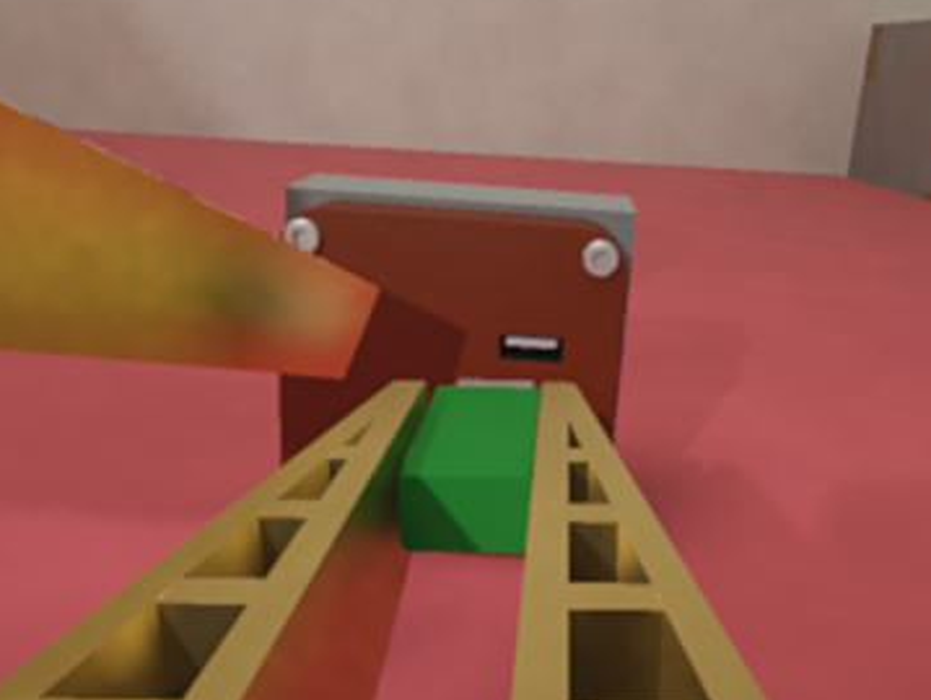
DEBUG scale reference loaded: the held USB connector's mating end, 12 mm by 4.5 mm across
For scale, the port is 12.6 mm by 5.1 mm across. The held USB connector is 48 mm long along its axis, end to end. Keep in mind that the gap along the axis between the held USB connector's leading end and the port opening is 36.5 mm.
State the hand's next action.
Tilt the held USB connector's tail end 3° away from the viewer, pivoting on its leading end. Turn it 4° clockwise, as seen from its tail end. Shift the held USB connector 0.5 cm to the right and 0.3 cm away from the viewer. Then push it straight in.

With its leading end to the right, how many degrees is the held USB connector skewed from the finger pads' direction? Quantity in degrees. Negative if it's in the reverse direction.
0

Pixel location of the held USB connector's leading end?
(496, 393)

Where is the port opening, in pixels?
(531, 348)

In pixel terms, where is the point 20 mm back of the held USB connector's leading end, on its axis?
(486, 434)

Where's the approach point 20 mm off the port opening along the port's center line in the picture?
(527, 381)

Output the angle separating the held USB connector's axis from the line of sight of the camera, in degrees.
17

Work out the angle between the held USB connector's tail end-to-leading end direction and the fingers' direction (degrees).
5

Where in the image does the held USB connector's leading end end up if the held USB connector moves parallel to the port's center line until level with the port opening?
(509, 331)

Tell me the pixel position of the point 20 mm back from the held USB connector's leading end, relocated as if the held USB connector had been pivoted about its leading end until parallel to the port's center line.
(485, 442)

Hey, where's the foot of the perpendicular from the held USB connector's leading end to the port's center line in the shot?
(522, 414)
